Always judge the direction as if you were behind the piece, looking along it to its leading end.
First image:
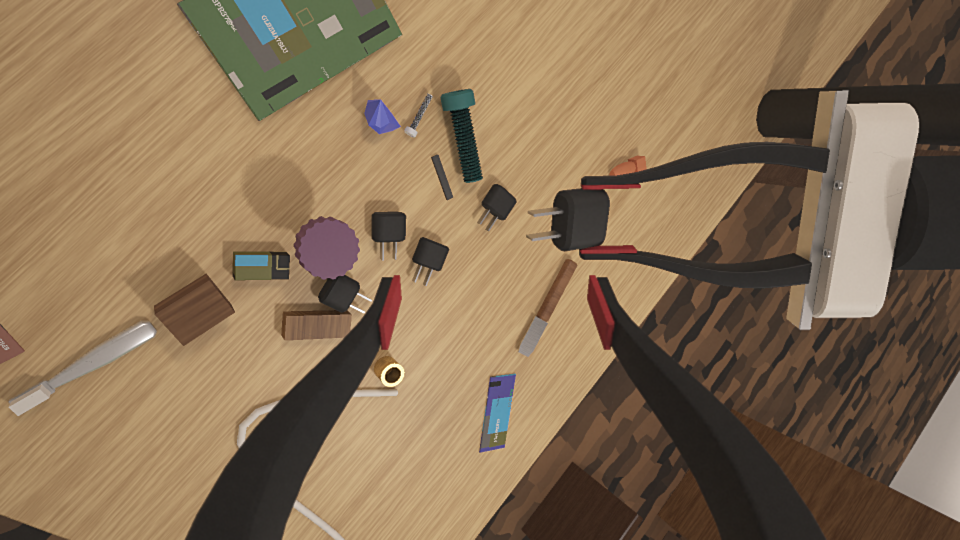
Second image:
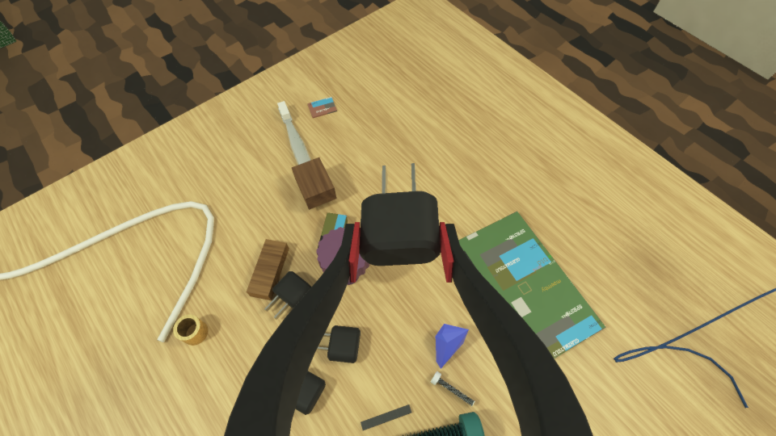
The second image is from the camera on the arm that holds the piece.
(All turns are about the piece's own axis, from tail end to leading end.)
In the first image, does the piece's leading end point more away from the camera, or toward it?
toward
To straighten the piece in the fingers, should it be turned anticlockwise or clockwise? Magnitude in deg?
clockwise, 7 degrees
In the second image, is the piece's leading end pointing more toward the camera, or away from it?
away
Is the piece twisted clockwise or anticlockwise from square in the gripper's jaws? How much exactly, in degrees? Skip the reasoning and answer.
anticlockwise, 7 degrees
